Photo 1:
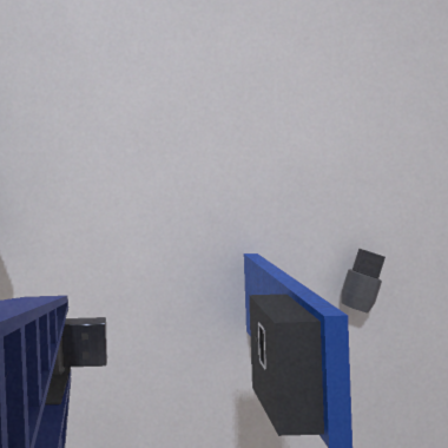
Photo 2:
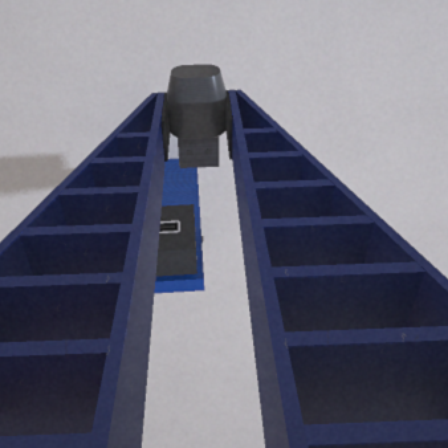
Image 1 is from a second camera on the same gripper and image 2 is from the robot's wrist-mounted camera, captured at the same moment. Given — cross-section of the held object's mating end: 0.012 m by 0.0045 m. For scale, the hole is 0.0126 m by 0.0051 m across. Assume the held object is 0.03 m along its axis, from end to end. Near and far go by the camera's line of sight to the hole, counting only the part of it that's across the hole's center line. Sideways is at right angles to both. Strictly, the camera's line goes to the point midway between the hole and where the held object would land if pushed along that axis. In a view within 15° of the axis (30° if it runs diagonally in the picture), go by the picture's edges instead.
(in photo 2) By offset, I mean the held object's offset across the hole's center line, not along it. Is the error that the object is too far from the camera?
No
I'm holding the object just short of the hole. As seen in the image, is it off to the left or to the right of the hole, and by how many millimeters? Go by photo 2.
To the right, 14.4 mm
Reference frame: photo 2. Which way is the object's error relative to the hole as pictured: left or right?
Right
